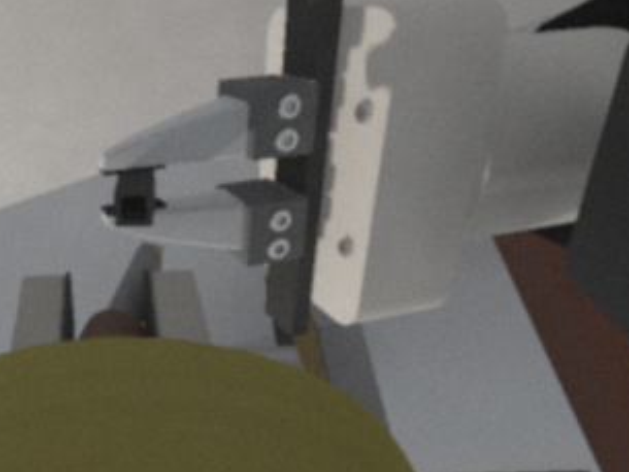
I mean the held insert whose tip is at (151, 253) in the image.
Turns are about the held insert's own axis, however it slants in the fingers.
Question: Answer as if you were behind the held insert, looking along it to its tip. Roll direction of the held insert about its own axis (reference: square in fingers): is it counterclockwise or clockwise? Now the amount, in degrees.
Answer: Clockwise, 7.9°
